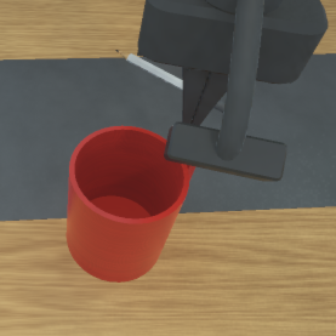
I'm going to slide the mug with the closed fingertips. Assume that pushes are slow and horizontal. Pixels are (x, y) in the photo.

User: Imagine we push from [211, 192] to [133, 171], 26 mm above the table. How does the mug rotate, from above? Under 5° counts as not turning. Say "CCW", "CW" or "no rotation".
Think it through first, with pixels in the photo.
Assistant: In the photo, it goes mostly left.
The center of mass is at [125, 207]. Projected to the push's height, it's at [123, 216].
The push's line passes above the center of mass.
Pushing left, above the center of mass, turns it counterclockwise.
Answer: CCW
